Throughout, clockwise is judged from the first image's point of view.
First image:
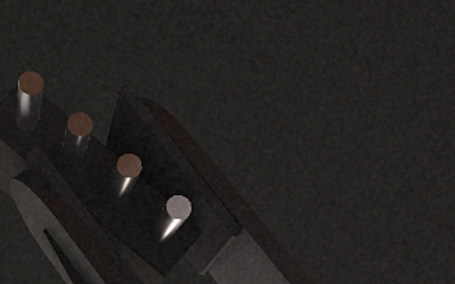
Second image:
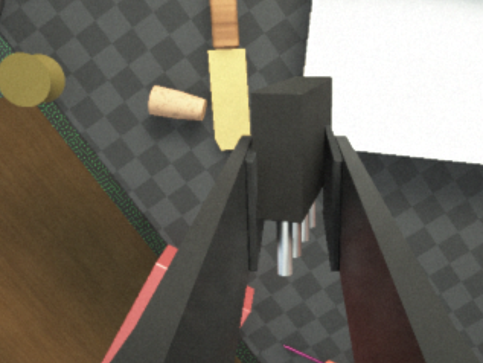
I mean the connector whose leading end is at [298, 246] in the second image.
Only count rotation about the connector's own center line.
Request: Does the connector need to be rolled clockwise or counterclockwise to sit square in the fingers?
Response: Clockwise

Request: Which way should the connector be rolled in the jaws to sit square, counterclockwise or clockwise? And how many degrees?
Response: Clockwise, 14°
